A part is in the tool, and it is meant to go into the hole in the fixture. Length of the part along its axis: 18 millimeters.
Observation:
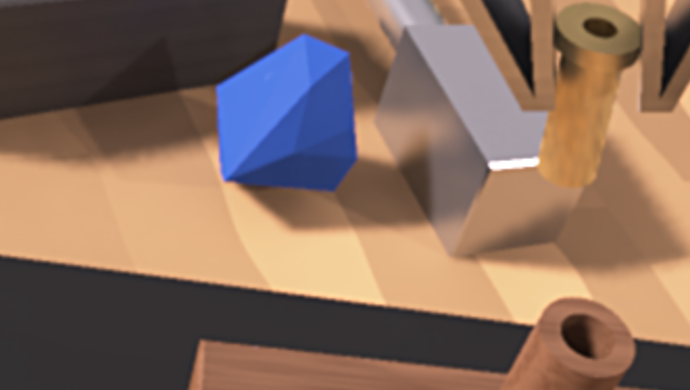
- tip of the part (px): (566, 168)
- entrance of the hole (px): (587, 336)
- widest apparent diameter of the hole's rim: 58 px
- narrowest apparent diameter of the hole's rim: 40 px
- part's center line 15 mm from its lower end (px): (594, 51)
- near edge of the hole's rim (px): (578, 354)
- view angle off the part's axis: 52 deg
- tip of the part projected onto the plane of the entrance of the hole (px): (514, 273)
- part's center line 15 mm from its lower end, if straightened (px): (620, 59)
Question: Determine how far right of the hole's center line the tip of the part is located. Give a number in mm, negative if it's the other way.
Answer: -11.1
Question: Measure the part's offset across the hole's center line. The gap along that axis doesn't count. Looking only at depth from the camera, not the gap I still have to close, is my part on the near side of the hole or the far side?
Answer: It's on the far side.
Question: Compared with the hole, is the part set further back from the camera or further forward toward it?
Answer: Further back
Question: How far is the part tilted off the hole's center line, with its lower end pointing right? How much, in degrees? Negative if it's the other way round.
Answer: 10
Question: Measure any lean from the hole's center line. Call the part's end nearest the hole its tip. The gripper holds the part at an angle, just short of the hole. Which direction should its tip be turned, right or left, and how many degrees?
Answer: Left, 10 degrees
